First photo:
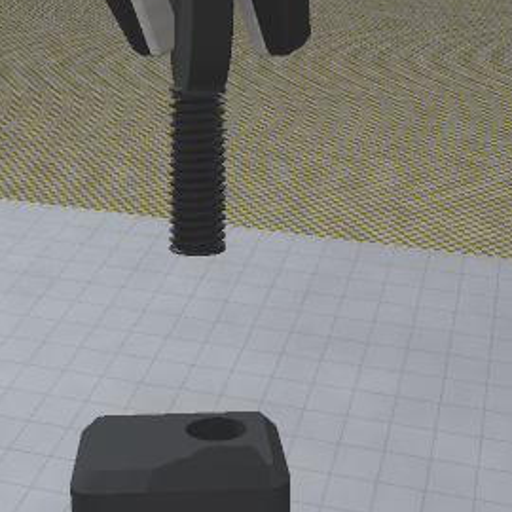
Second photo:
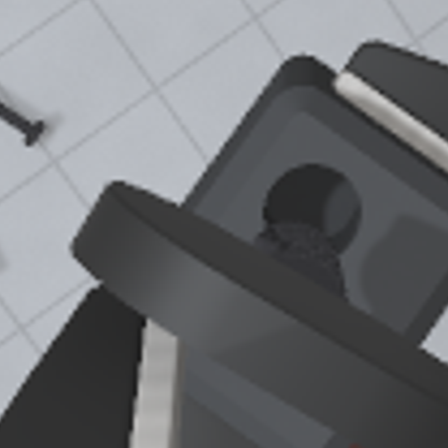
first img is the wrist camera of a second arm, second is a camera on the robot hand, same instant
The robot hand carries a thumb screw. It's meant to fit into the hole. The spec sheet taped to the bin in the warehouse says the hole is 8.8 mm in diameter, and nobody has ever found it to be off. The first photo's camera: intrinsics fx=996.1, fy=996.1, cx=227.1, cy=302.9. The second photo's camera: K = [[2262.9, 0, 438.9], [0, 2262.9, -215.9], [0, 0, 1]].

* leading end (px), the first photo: [197, 250]
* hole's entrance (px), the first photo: [216, 428]
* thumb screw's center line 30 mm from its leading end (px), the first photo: [197, 22]
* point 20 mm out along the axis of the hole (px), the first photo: [214, 293]
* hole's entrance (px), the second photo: [312, 213]
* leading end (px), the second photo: [290, 271]
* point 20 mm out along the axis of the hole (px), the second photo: [313, 242]
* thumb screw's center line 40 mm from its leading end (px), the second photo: [294, 353]
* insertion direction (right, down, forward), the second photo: [-0.06, 0.07, 1.00]
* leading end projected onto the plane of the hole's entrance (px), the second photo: [292, 229]
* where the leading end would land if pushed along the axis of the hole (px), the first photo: [200, 427]

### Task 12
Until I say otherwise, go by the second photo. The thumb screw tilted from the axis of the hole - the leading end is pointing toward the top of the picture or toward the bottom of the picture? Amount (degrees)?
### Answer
down, 1.0°

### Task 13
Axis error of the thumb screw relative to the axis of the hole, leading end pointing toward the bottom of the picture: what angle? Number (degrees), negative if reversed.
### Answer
1.0

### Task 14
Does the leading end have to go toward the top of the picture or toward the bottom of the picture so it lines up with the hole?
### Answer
up

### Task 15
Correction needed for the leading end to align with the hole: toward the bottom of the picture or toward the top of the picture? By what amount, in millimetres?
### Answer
up, 1 mm

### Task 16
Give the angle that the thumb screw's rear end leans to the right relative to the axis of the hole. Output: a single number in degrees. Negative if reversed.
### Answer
0.7

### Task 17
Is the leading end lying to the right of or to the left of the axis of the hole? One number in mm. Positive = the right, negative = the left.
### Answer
-2
